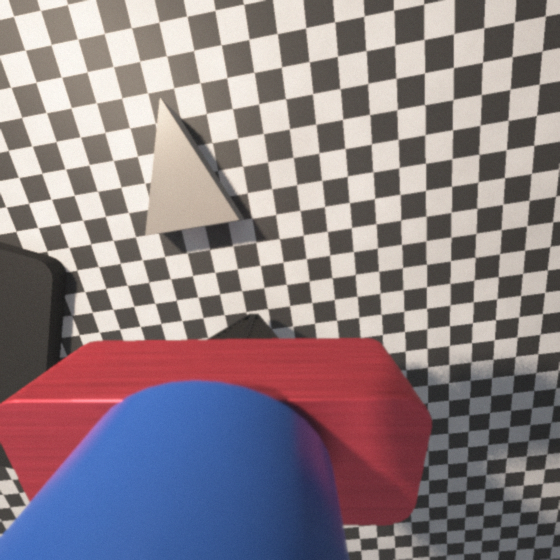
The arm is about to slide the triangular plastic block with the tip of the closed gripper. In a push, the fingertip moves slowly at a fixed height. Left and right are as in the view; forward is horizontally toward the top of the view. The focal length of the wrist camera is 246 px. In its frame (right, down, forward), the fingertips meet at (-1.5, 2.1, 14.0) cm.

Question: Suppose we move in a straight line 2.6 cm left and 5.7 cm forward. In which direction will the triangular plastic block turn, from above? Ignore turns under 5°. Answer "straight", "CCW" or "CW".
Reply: straight

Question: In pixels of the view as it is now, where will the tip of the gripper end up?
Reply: (200, 214)
